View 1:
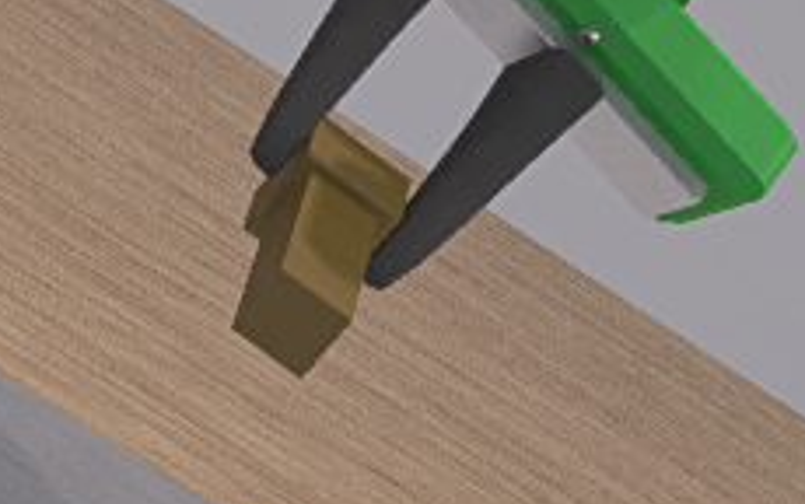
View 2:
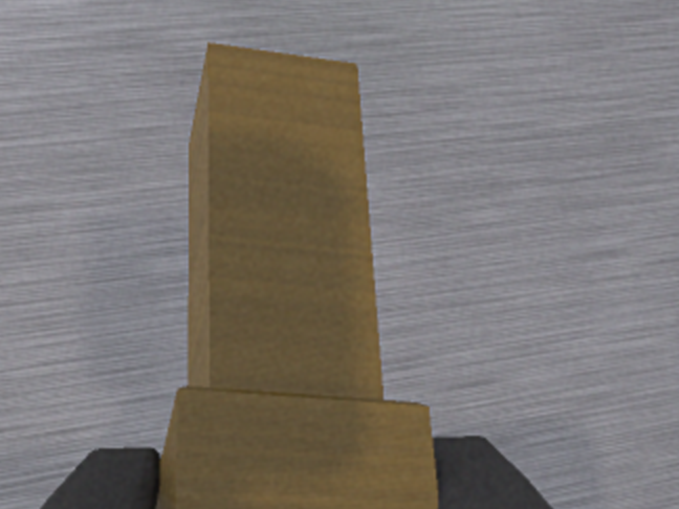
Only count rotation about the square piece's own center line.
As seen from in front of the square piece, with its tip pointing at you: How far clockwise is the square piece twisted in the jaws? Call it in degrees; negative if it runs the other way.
-12

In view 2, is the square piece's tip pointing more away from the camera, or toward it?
away

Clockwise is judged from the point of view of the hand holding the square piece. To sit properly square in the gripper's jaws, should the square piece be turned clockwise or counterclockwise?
counterclockwise

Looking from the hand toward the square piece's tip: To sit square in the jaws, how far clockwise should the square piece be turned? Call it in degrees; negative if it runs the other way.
-12

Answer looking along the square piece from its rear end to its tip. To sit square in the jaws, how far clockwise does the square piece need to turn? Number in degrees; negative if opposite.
-12

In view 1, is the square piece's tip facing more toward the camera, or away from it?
toward
